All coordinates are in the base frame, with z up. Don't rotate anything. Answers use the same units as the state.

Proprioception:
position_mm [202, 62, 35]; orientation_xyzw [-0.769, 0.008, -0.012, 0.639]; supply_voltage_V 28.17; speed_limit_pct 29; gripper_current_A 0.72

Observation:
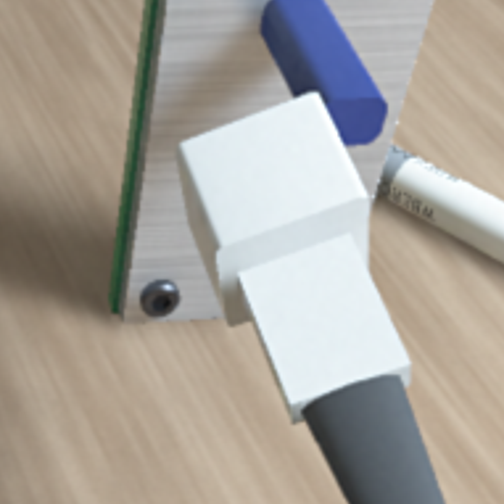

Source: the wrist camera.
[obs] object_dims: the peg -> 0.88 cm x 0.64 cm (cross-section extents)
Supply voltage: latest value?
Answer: 28.17 V
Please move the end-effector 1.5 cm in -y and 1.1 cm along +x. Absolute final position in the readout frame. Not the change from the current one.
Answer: [213, 47, 35]
